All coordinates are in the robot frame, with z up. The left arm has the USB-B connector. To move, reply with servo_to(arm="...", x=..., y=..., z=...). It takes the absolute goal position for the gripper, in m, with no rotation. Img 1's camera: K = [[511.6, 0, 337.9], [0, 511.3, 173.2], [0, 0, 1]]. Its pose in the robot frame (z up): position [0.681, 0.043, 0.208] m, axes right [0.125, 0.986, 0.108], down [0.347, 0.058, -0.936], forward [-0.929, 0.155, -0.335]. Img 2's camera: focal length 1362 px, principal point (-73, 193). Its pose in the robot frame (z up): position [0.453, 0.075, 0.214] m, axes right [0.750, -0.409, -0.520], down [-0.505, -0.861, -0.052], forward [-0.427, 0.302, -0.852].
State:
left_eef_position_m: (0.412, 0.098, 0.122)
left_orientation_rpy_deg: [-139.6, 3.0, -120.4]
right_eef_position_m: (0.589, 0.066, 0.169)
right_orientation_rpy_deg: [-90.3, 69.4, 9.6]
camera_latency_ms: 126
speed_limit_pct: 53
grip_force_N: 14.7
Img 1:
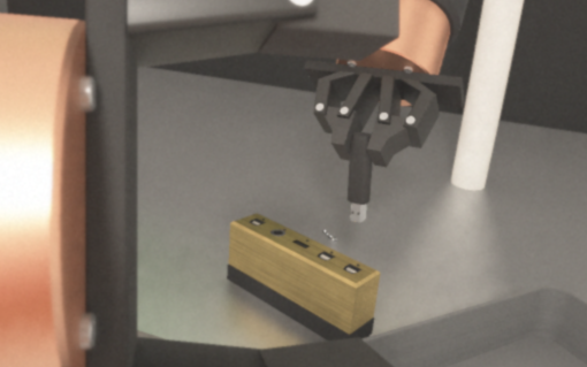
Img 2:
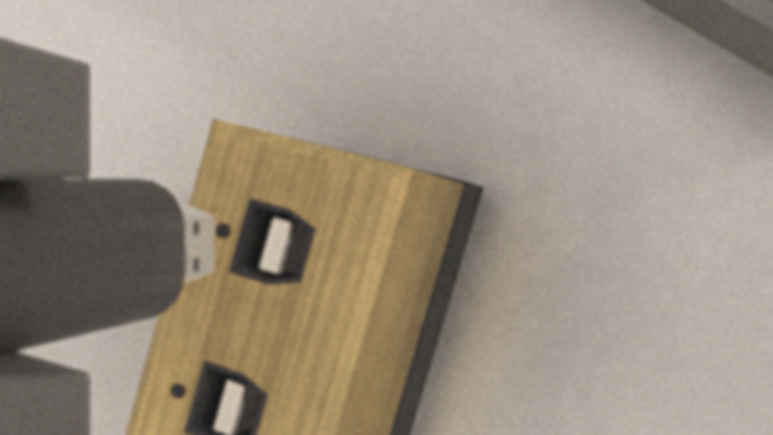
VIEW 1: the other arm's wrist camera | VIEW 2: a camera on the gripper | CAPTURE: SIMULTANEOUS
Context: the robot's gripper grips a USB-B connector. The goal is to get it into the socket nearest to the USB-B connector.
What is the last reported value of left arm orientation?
[-139.6, 3.0, -120.4]
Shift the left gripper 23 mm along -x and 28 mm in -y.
servo_to(arm="left", x=0.389, y=0.070, z=0.122)
